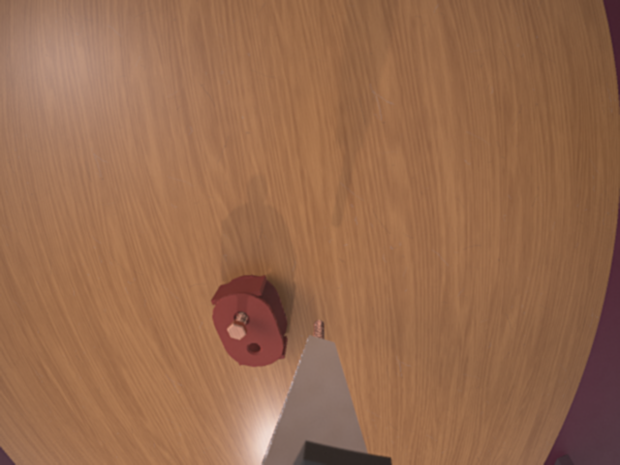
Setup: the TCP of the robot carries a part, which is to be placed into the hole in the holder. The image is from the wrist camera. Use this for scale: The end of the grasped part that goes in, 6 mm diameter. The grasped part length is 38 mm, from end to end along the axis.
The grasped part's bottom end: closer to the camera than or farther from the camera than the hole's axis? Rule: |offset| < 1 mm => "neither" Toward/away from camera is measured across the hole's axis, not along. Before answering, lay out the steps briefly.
Tip at (319, 324), hole at (254, 348)
Gap along the axis ≈ 2.8 mm
Pushed straight in, it lands at (319, 321)
Its miss has a component of 37.7 px closer to the camera
Scale that way ≈ 1.39 px/mm
Offset = 37.7 / 1.39 = 27.1 mm
So: closer

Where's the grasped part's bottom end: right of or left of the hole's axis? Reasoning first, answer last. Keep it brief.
Tip at (319, 324), hole at (254, 348)
Gap along the axis ≈ 2.8 mm
Pushed straight in, it lands at (319, 321)
Its miss has a component of 59.7 px right
Scale that way ≈ 1.72 px/mm
Offset = 59.7 / 1.72 = 34.7 mm
So: right
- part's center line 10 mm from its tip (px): (319, 334)
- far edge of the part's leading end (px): (318, 328)
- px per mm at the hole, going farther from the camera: 1.3
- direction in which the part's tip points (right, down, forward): [0.03, -0.32, 0.95]
